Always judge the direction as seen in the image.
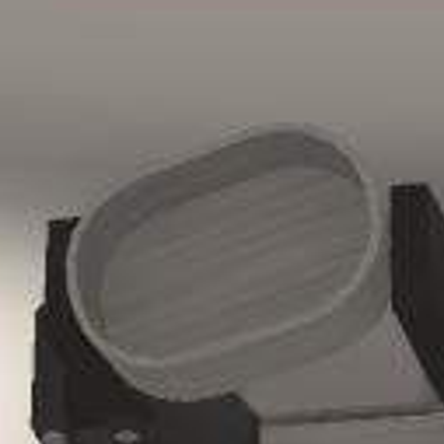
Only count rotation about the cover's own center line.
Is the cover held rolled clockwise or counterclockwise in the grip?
counterclockwise
